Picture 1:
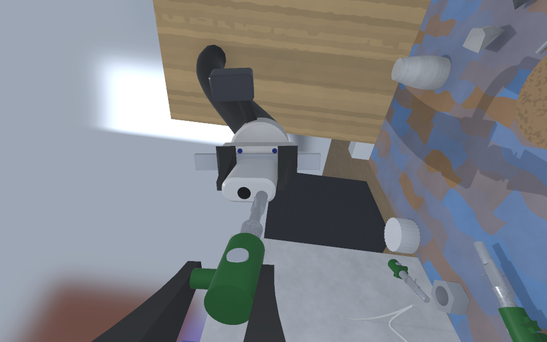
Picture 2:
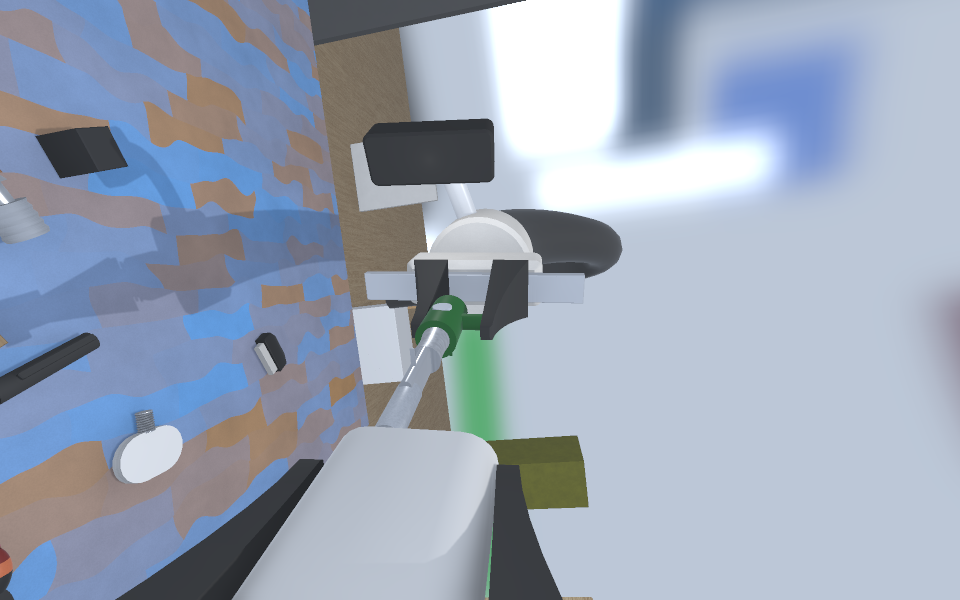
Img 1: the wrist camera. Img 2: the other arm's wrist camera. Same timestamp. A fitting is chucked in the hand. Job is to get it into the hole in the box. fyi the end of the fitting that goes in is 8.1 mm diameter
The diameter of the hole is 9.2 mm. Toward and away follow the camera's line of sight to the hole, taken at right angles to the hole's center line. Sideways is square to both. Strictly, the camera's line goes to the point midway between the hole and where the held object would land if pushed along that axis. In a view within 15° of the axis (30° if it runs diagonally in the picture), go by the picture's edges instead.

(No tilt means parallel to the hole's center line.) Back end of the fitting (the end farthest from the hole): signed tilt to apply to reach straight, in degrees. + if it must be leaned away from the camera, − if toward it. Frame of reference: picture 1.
2°

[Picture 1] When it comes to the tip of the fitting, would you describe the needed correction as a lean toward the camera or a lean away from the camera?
Toward

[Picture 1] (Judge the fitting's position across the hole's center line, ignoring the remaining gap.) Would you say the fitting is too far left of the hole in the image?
No

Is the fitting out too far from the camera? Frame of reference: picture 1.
No

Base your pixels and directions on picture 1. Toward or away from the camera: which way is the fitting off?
Toward the camera
